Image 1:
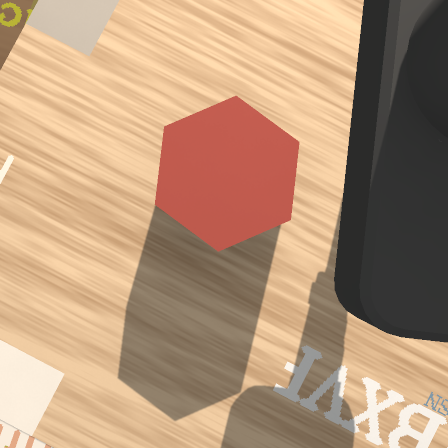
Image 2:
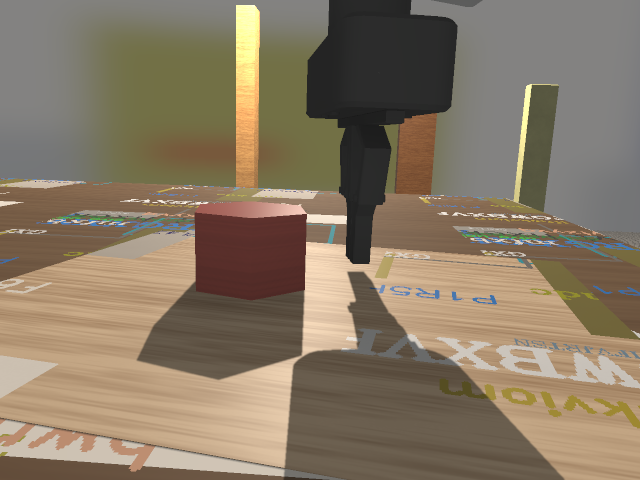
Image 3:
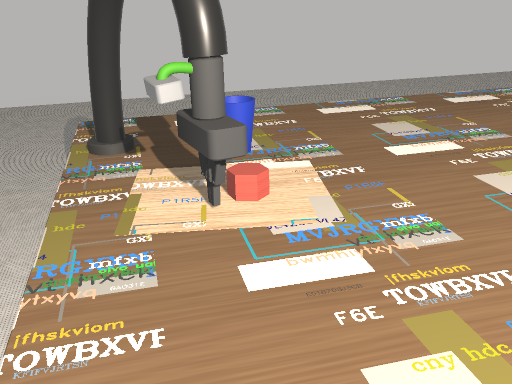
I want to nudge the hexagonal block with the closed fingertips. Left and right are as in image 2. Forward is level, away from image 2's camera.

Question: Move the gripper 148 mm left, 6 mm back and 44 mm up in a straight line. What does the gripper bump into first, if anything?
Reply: The hexagonal block
